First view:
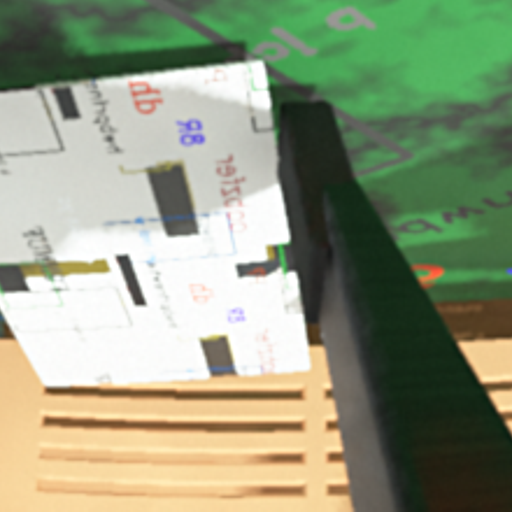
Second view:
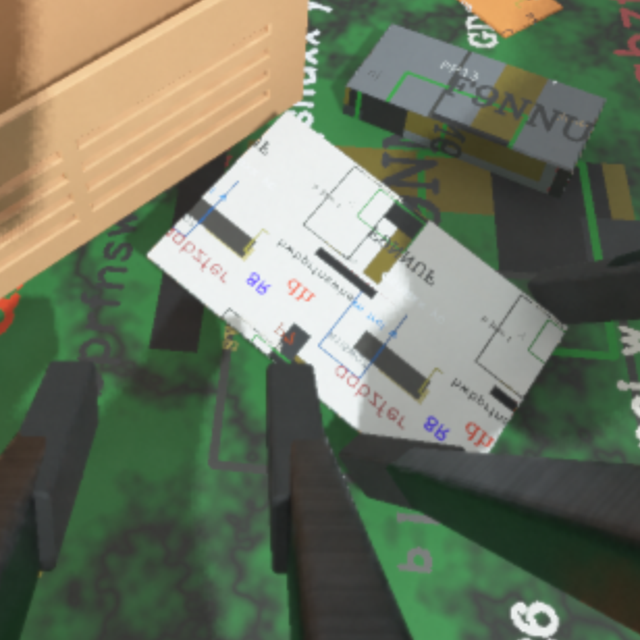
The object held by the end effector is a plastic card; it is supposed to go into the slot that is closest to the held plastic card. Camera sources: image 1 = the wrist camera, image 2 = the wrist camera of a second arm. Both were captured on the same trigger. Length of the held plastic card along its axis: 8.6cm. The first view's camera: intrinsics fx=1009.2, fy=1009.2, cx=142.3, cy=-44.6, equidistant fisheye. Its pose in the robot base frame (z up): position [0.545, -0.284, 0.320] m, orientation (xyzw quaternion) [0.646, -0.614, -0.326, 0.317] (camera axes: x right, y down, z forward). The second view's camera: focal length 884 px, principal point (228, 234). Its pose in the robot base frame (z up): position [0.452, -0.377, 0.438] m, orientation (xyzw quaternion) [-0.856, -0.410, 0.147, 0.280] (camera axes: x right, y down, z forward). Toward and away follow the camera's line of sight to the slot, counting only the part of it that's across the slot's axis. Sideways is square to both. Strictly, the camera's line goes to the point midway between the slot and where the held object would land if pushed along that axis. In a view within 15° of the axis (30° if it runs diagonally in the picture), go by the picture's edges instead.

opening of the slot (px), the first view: (173, 392)
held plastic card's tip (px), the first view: (175, 378)
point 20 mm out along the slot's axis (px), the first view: (175, 372)
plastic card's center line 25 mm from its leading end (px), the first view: (151, 314)
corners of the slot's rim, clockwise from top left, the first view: (45, 382), (302, 387), (302, 397), (44, 392)
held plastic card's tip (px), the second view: (220, 179)
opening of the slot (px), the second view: (185, 147)
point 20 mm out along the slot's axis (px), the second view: (238, 194)
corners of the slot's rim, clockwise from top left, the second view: (93, 203), (267, 91), (267, 98), (94, 209)
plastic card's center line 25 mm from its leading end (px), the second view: (301, 244)
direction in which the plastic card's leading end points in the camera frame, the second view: [-0.77, -0.62, 0.14]
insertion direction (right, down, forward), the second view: [-0.65, -0.60, 0.46]
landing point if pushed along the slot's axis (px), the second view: (185, 148)
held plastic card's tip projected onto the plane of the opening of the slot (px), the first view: (173, 390)

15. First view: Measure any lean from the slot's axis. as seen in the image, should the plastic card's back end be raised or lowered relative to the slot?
it should be lowered.

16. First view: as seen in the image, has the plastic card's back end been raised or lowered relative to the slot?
it's been raised.

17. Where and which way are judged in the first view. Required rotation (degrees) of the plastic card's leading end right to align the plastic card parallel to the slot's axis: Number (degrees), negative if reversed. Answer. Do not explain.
-11

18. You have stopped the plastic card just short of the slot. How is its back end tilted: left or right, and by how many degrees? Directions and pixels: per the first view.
Left, 11°

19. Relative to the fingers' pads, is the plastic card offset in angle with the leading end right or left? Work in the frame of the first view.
right

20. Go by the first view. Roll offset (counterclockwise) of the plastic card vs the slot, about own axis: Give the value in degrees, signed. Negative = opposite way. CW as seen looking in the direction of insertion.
+1

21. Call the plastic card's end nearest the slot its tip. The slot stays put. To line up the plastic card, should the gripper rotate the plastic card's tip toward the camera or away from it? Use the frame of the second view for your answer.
Rotate the tip 20° away from the camera.

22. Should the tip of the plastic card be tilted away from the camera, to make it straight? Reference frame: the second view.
Yes
